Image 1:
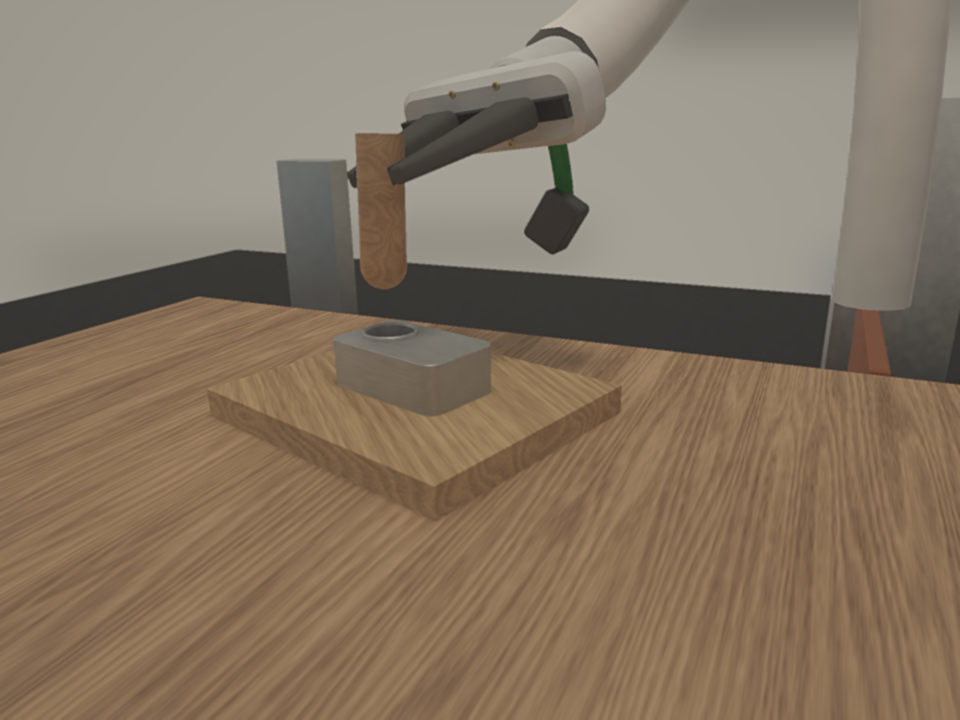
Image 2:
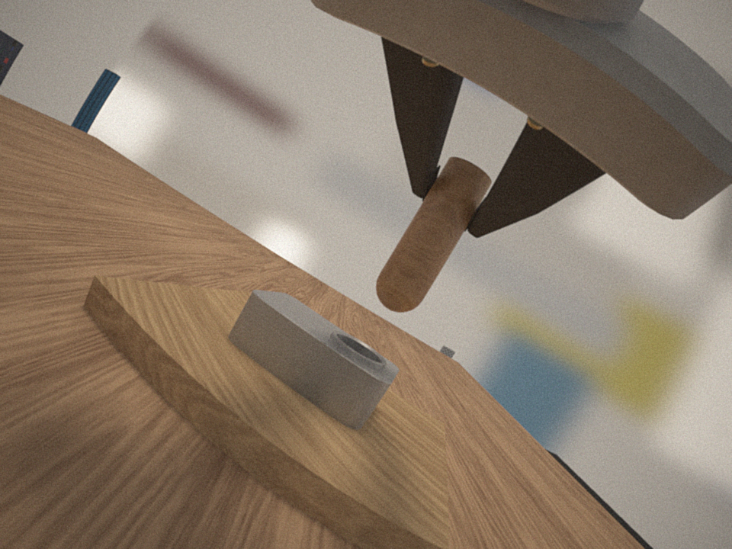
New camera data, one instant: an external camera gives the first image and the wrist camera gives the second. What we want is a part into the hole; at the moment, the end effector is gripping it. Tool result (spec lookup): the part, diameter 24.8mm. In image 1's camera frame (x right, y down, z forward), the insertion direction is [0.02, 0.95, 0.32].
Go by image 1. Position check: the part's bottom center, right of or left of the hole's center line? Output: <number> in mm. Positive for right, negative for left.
-1.7

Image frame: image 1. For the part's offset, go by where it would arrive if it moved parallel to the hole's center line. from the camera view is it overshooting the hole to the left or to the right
to the left

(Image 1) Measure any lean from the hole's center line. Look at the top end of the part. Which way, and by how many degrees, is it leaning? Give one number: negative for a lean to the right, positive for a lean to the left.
-2°

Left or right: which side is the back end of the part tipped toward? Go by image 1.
Right

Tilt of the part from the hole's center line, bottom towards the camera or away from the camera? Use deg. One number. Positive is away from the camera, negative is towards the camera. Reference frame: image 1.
-2

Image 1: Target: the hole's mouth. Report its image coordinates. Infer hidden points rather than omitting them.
[390, 329]

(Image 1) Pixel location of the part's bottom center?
[384, 288]

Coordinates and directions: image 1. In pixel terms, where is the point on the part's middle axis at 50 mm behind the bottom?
[381, 193]

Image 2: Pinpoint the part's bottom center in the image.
[388, 308]

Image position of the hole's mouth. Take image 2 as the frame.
[360, 346]

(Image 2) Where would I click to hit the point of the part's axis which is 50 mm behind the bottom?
[440, 221]

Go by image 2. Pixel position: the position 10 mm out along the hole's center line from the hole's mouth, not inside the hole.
[370, 329]

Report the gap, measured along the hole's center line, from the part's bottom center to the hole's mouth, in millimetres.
23.4 mm

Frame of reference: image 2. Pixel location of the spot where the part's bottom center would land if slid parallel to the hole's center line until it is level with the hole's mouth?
[363, 348]

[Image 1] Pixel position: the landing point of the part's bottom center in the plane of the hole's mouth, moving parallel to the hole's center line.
[387, 329]

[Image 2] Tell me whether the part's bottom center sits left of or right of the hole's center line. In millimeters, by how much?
Right, 1.6 mm

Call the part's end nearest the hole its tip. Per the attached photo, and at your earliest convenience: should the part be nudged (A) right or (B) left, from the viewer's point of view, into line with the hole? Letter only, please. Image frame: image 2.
B

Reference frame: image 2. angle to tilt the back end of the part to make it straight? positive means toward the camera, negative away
-2°

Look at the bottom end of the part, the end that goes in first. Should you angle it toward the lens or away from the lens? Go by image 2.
toward
